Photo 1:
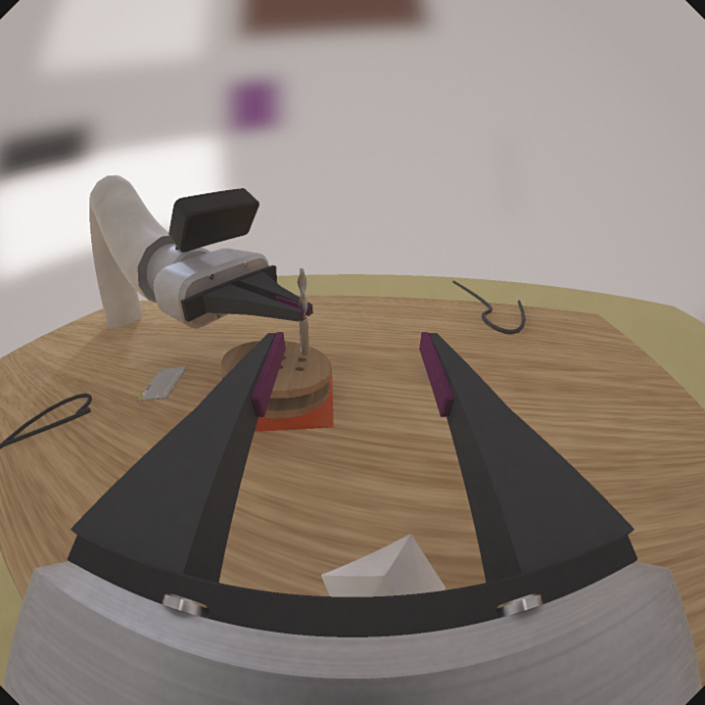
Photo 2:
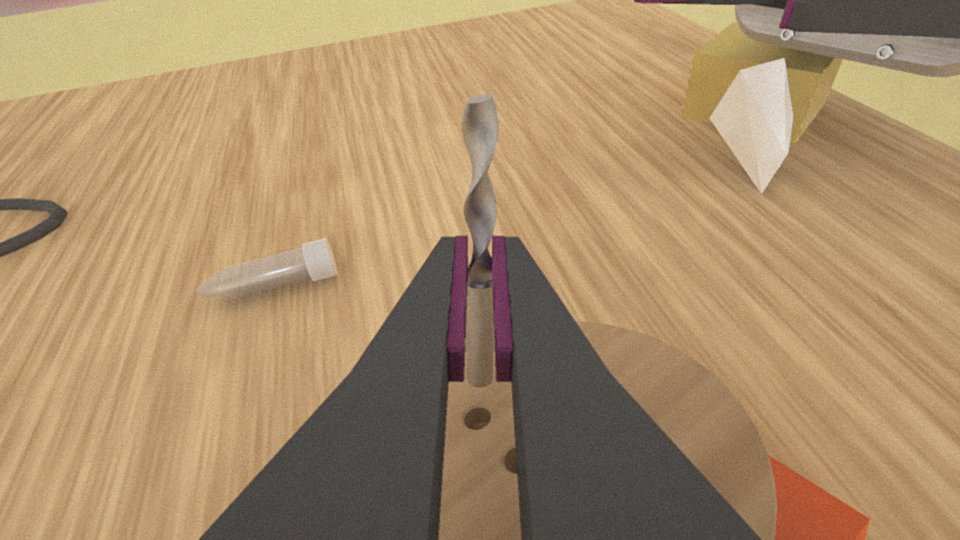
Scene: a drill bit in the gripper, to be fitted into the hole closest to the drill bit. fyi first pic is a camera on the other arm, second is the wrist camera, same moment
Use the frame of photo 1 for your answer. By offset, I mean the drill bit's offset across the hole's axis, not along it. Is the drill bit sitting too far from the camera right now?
No
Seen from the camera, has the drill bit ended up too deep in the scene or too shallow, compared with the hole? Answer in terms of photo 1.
Too shallow
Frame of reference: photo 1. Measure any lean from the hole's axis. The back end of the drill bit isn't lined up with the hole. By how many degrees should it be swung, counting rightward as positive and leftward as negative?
+7°
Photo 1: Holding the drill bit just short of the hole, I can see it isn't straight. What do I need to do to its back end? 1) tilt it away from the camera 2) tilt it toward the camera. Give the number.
1
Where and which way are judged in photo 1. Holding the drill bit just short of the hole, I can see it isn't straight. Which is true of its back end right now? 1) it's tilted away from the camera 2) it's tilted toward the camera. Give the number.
2
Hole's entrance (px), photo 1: (301, 359)
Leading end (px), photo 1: (305, 353)
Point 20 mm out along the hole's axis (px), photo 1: (303, 332)
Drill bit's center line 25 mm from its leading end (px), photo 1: (303, 320)
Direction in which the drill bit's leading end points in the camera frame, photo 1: [-0.04, 0.84, 0.54]
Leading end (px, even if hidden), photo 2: (480, 379)
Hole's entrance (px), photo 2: (477, 416)
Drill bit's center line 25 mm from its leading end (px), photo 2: (480, 285)
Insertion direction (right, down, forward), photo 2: [0.20, 0.81, 0.55]
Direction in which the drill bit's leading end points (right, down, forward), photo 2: [0.00, 0.83, 0.55]
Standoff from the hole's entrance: 7 mm
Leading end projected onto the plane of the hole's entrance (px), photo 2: (485, 400)
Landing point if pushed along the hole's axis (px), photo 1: (304, 362)
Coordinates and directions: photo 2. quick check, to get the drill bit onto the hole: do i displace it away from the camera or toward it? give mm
toward the camera, 4 mm
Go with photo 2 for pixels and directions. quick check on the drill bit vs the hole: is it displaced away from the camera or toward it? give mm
away from the camera, 4 mm
